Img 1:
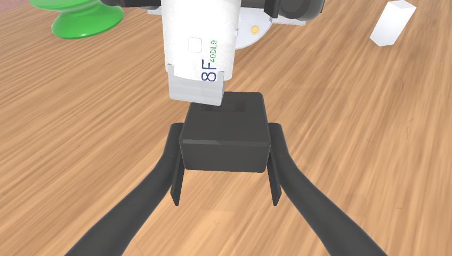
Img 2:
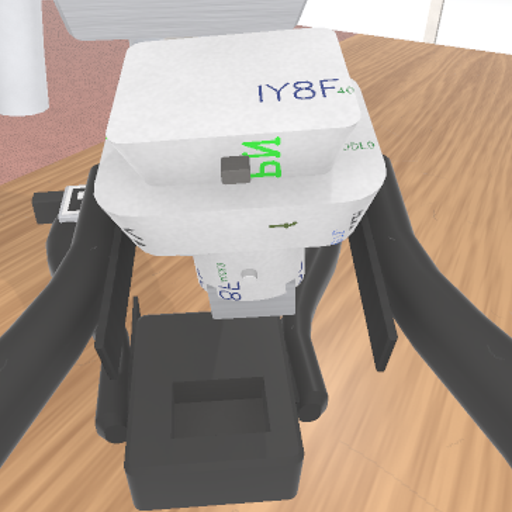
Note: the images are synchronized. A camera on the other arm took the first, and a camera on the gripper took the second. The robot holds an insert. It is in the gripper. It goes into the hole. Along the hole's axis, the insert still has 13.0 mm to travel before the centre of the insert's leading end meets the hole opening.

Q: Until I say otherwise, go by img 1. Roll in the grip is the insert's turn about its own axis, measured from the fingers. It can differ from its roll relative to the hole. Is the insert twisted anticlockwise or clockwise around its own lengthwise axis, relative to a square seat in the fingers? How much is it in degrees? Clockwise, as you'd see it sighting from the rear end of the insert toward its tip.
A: 0.0 degrees

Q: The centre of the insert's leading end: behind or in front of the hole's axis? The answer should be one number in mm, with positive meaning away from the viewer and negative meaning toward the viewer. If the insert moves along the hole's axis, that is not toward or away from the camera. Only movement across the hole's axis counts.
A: -14.4

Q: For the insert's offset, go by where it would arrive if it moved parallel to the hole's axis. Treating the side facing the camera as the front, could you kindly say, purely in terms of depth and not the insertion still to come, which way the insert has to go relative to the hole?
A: Toward the back

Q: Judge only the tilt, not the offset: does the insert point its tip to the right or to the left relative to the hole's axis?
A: left

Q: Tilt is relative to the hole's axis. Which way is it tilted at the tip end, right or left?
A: left

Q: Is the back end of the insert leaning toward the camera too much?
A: No
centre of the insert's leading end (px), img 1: (198, 96)
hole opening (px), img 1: (224, 103)
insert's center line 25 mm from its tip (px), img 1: (200, 10)
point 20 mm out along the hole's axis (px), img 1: (224, 58)
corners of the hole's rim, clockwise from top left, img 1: (204, 96), (245, 97), (246, 112), (200, 110)
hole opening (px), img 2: (219, 406)
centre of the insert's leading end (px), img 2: (253, 298)
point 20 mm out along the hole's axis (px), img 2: (218, 344)
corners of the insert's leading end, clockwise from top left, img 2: (215, 282), (289, 278), (293, 314), (215, 319)
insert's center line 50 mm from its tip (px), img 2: (232, 97)
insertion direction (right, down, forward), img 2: [0.00, 0.80, 0.60]
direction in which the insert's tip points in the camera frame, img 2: [0.09, 0.72, 0.69]
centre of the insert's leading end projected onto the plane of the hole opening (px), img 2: (251, 337)
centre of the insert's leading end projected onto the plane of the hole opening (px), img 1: (201, 126)
